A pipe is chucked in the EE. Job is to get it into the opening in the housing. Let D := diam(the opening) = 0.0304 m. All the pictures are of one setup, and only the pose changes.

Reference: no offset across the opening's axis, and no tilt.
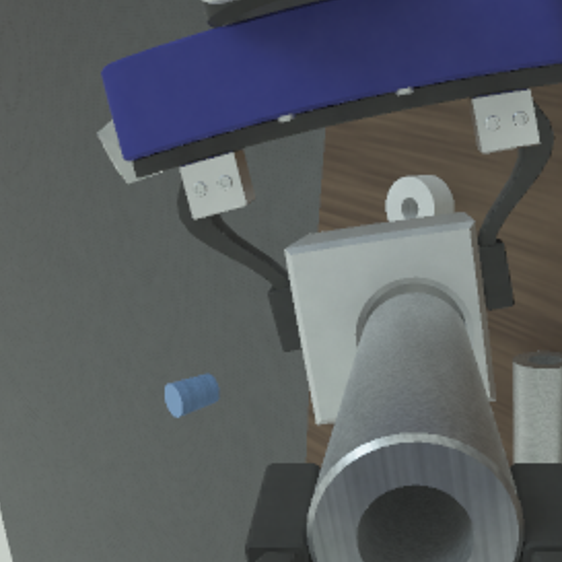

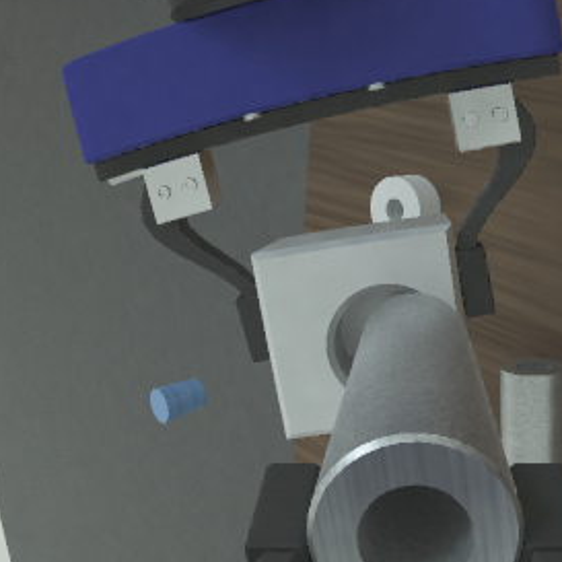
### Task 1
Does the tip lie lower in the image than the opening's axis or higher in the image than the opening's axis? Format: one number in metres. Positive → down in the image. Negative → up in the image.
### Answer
+0.0001
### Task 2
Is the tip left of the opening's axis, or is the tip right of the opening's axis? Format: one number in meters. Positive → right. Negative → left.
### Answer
+0.0072
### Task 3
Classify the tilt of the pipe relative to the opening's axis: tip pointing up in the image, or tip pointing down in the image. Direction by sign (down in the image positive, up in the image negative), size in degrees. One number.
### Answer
0
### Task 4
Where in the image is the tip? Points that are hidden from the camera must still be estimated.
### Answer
(415, 345)

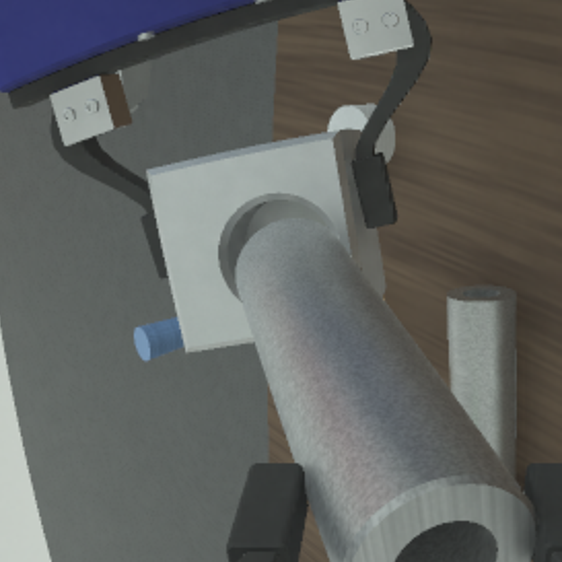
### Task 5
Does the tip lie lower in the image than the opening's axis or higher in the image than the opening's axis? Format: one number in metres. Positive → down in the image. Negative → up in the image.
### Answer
+0.0029
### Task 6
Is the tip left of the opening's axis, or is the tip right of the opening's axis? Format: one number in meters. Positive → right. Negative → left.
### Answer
+0.0053
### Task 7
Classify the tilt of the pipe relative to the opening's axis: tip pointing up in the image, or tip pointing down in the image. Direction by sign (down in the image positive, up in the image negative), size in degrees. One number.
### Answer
-10
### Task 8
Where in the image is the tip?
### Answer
(292, 272)

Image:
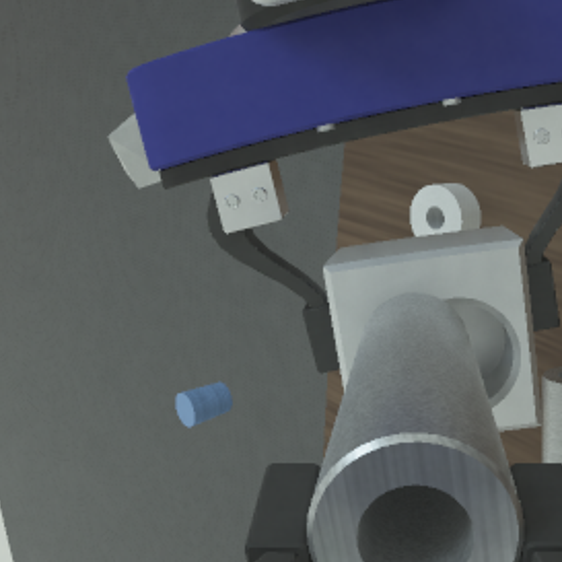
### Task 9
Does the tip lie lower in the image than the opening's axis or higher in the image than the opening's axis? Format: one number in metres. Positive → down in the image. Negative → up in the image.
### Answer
-0.0040
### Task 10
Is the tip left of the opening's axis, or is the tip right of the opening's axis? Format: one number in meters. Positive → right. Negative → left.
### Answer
-0.0124
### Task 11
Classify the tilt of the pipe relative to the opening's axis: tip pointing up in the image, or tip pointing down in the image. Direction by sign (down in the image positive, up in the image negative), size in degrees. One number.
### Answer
0
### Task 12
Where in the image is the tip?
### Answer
(415, 345)

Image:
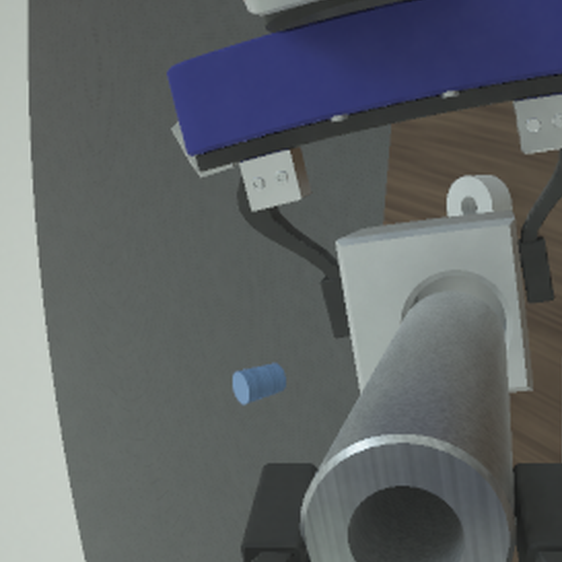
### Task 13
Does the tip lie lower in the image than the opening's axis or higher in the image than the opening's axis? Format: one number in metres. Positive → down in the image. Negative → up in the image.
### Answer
0.0000
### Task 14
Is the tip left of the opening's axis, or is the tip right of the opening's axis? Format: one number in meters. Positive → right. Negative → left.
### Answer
0.0000
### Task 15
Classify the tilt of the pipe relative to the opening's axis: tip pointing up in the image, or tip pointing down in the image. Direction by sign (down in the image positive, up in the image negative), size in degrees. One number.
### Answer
0
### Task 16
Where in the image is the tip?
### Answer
(451, 344)
